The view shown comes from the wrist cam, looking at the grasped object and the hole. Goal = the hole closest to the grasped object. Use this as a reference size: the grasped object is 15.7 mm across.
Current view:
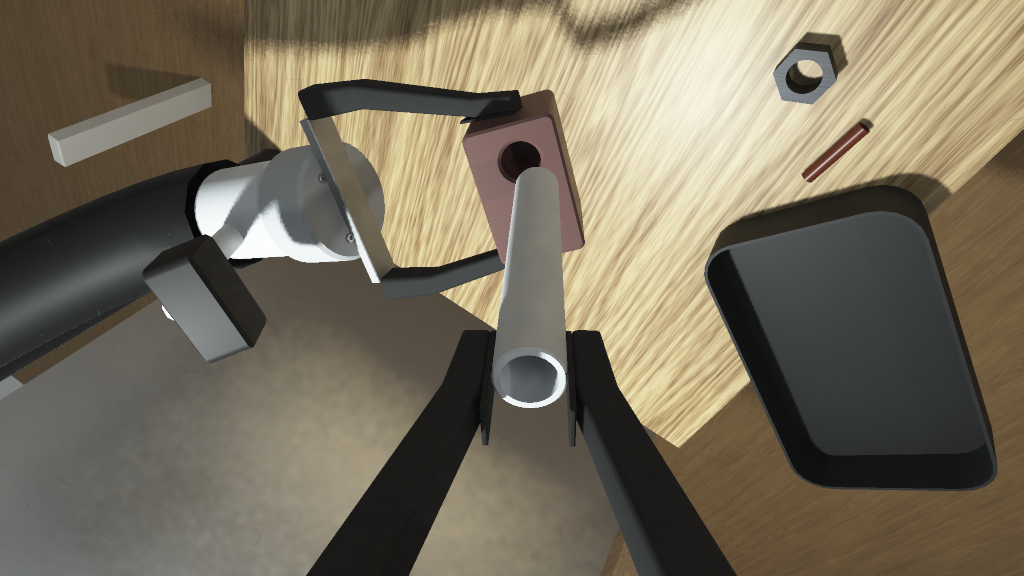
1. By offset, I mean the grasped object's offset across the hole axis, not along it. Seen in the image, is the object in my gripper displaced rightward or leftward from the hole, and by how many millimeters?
Rightward, 7 mm
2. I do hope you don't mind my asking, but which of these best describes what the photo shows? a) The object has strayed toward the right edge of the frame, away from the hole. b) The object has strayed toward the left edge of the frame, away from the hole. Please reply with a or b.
a
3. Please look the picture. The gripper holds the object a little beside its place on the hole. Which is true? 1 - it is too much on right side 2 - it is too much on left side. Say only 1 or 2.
1
